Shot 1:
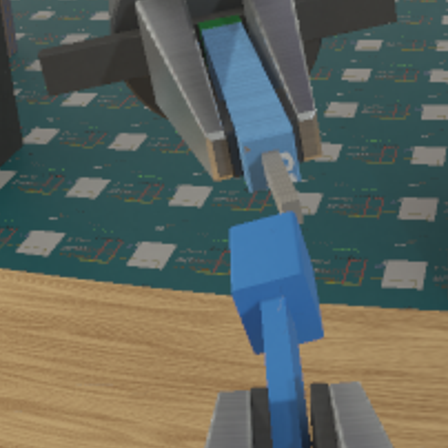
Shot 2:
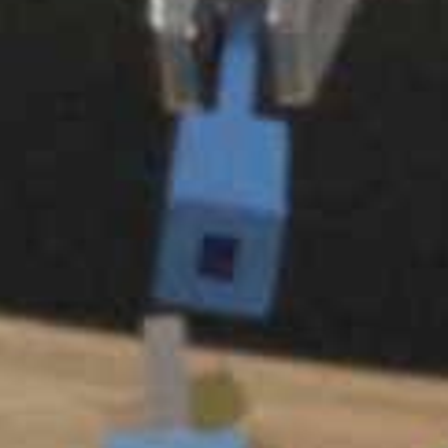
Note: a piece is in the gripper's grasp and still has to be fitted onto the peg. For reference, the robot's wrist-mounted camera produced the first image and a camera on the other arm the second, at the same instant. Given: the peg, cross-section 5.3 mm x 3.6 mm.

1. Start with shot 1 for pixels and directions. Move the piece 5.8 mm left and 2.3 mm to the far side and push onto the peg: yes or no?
No. That move goes the wrong way. Tilt the piece's rear end 7° right, pivoting on its leading end. Turn it 7° clockwise, as seen from its rear end. Shift the piece 5.8 mm right and 2.3 mm to the far side. Then slide it straight on.
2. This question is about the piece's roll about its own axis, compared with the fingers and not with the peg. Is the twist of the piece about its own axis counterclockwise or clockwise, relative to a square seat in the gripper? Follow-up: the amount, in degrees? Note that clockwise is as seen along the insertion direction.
Counterclockwise, 13°
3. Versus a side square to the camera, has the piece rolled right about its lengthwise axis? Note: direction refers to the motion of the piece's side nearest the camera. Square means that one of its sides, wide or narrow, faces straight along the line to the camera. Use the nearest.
No
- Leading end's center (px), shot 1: (271, 249)
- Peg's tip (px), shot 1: (292, 213)
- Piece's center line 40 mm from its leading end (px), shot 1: (287, 402)
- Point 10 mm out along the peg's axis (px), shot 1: (303, 240)
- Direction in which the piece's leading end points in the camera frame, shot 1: [-0.04, -0.32, 0.95]
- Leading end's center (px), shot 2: (217, 258)
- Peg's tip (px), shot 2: (163, 340)
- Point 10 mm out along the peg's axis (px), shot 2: (159, 284)
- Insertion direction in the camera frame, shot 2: [0.01, 0.32, -0.95]
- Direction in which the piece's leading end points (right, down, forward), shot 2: [-0.11, 0.32, -0.94]
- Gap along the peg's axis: 12.5 mm
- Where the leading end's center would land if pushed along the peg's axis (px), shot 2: (226, 327)
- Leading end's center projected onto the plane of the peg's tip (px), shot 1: (259, 214)
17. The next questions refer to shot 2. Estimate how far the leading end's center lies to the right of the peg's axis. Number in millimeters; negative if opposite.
6.1
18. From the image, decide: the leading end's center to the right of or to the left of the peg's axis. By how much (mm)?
Right, 6.1 mm
